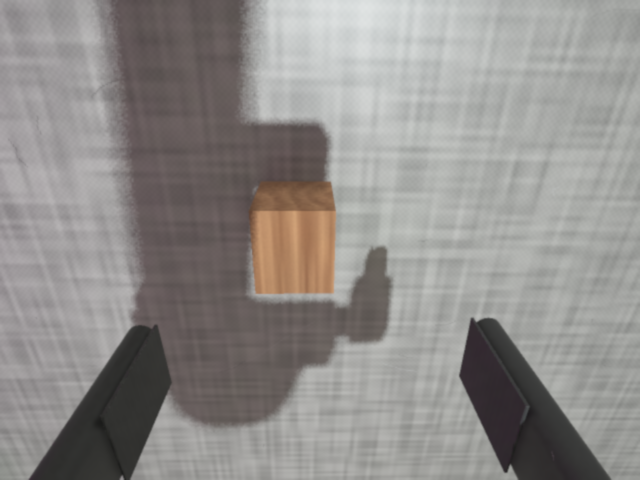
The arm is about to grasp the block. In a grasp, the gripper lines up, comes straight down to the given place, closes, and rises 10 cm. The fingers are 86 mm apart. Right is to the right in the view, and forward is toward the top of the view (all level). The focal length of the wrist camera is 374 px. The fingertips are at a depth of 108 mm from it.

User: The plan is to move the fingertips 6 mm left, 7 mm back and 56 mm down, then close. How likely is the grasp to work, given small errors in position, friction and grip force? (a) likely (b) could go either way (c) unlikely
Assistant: c

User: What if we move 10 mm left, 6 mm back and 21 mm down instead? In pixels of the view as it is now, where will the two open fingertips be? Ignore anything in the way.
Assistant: [160, 325] and [411, 320]

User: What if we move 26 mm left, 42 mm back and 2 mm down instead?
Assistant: [111, 447] and [365, 440]
